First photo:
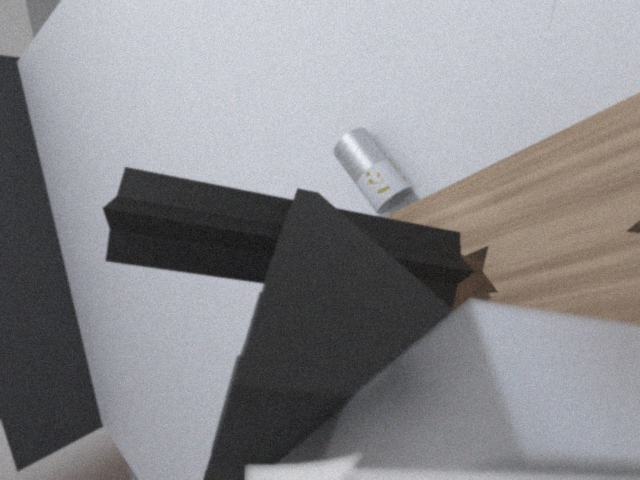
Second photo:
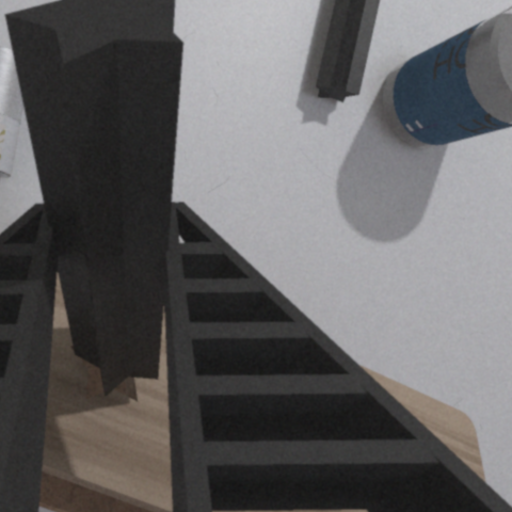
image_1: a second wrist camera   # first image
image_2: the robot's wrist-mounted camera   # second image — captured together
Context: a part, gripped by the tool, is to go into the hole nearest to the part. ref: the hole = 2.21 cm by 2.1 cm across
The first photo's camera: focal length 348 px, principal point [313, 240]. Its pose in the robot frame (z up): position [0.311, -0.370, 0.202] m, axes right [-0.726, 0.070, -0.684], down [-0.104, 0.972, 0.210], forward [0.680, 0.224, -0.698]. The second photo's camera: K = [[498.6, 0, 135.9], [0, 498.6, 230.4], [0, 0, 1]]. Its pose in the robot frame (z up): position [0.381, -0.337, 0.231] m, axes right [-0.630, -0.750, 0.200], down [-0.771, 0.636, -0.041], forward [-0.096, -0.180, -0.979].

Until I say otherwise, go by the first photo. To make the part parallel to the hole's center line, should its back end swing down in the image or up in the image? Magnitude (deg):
14° up

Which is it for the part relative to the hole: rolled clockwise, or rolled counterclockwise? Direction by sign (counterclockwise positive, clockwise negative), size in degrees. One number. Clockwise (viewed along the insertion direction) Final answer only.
14

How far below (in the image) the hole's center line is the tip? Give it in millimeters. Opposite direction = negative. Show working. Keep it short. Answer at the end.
Tip at [448, 270], hole at [461, 276]
Gap along the axis ≈ 6.5 mm
Pushed straight in, it lands at [461, 276]
Its miss has a component of 0.2 px up in the image
Scale that way ≈ 3.47 px/mm
Offset = 0.2 / 3.47 = 0.1 mm
=> -0.1

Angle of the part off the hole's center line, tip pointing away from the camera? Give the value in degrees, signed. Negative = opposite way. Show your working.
If it were straight, the part would be seen about 36° from end-on
It's seen about 56° from end-on
Its back end leans 56 - 36 = 20° away from the camera, so its tip points toward the camera
=> -20
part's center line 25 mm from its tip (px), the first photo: [364, 256]
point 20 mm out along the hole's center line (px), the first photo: [418, 256]
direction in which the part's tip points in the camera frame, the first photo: [0.96, 0.17, 0.21]
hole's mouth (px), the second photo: [111, 363]
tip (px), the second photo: [120, 354]
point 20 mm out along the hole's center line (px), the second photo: [142, 334]
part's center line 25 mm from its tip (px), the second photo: [117, 298]
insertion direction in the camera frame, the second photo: [-0.38, 0.52, 0.76]
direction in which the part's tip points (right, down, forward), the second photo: [0.00, 0.65, 0.76]
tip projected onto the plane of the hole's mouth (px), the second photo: [111, 363]
